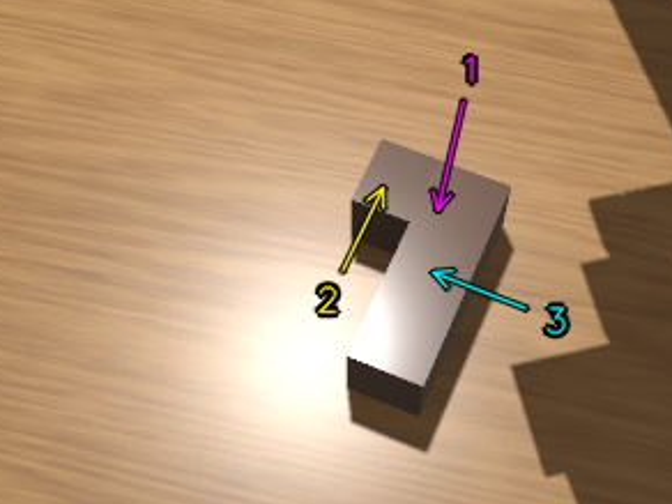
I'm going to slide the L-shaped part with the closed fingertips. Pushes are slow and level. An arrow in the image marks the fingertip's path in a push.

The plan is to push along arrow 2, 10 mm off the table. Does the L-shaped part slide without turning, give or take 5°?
No.
